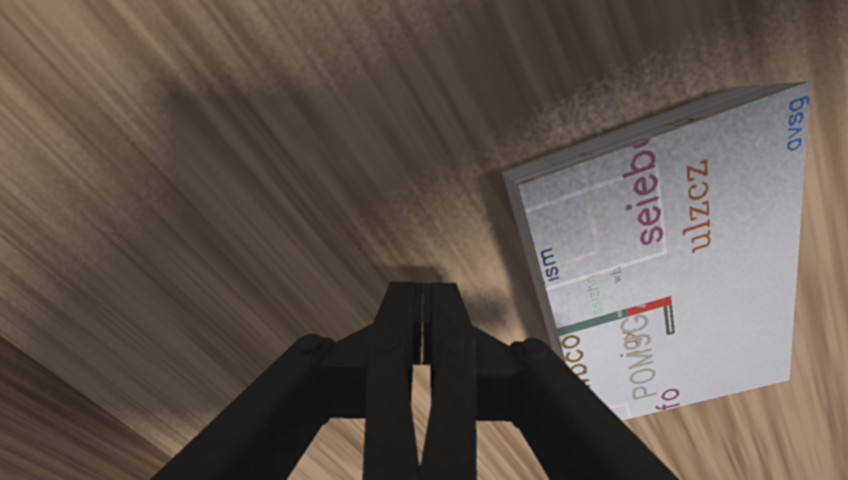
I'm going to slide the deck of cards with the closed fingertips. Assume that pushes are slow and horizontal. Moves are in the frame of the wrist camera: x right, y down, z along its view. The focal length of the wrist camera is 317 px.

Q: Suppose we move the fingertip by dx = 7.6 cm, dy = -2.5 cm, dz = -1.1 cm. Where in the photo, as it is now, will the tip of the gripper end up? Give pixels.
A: (713, 215)

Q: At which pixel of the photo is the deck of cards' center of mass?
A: (650, 279)

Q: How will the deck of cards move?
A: It slides, and turns clockwise by about 45° (seen from above).

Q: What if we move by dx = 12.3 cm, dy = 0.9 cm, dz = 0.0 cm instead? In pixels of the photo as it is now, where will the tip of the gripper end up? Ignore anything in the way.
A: (839, 332)
